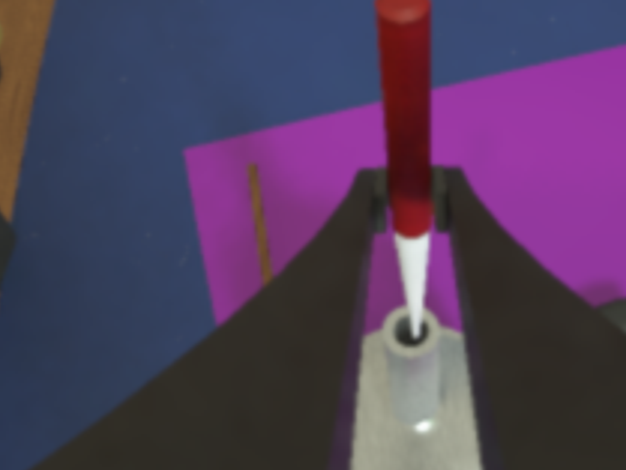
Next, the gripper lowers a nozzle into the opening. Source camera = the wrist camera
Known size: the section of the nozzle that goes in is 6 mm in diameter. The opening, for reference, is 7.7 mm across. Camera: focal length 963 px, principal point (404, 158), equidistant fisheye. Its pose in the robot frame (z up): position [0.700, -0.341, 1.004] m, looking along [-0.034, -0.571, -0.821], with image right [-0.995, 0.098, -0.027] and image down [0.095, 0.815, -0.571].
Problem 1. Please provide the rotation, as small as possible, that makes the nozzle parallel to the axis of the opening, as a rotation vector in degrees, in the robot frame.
[0, 0, 0]
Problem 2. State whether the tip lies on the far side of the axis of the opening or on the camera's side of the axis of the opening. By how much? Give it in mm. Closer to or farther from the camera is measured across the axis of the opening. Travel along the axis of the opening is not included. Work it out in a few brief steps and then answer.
Tip at (416, 334), opening at (411, 331)
Gap along the axis ≈ 6.6 mm
Pushed straight in, it lands at (416, 346)
Its miss has a component of 16.0 px towards the camera
Scale that way ≈ 4.3 px/mm
Offset = 16.0 / 4.3 = 3.7 mm
So: camera's side, 3.7 mm
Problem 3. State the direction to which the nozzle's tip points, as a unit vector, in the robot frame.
[0.00, 0.00, -1.00]
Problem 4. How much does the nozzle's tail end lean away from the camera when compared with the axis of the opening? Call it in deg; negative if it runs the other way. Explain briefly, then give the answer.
Tip at (416, 334)
50 mm back along its center line: (410, 204)
If it were straight, that would be at (410, 204)
The difference has a component of 0.0 px away from the camera
At about 5.31 px/mm, that's 0.0 / 5.31 = 0.0 mm
Its tail end leans asin(0.0 / 50) = 0° that way
So: 0
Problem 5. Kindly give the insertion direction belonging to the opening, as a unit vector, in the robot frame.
[0.00, 0.00, -1.00]
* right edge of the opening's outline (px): (429, 330)
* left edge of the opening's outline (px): (392, 331)
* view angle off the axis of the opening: 25°
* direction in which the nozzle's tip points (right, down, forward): [0.03, 0.57, 0.82]
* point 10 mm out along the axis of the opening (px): (410, 310)
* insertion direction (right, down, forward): [0.03, 0.57, 0.82]
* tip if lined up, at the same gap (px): (410, 317)
